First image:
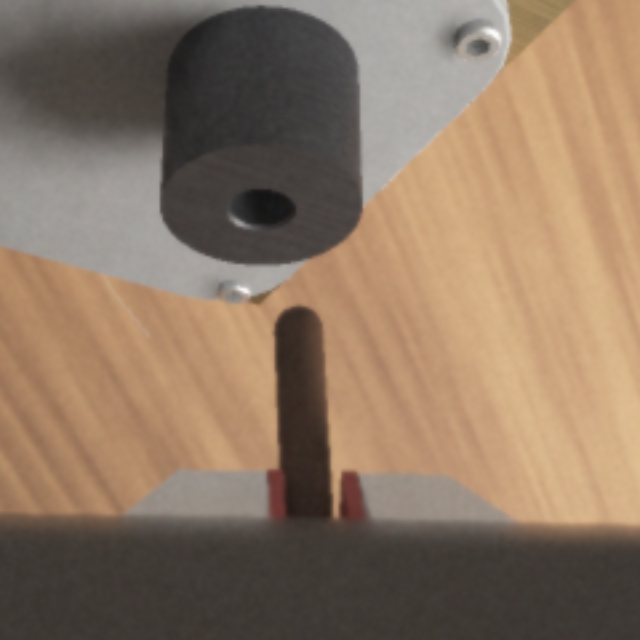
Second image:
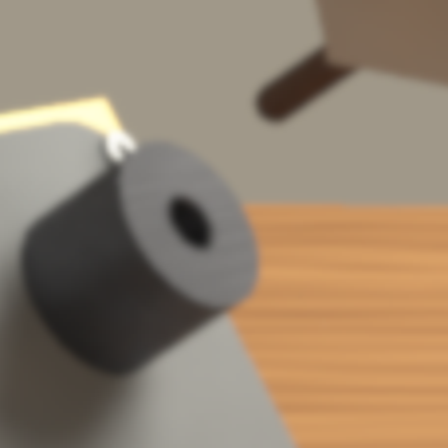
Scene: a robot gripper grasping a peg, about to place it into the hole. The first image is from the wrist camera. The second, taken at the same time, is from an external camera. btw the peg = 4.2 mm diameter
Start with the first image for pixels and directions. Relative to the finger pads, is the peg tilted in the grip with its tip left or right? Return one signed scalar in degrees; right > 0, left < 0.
-2
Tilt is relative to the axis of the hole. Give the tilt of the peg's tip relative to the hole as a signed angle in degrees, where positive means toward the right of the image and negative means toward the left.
-2°
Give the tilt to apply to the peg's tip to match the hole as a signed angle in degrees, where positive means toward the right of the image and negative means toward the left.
+2°
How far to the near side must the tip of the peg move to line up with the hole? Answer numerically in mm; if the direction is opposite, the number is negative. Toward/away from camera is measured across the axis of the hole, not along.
-4.3
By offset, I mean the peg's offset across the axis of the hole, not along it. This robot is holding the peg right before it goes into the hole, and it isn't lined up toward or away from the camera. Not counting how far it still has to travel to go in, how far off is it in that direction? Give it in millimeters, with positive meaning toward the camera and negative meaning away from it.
+4.3 mm
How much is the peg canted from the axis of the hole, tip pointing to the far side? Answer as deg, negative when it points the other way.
-1
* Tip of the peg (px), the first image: [297, 309]
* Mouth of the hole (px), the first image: [261, 210]
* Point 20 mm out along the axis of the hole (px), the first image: [258, 402]
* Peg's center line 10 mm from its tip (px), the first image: [302, 416]
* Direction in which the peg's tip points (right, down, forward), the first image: [-0.02, -0.93, 0.37]
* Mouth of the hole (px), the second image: [190, 222]
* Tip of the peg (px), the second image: [260, 113]
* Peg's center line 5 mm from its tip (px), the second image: [296, 88]
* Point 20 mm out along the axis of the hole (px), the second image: [327, 127]
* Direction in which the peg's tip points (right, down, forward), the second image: [-0.66, 0.53, 0.54]
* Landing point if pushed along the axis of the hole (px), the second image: [172, 175]
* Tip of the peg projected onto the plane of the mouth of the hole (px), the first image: [297, 182]
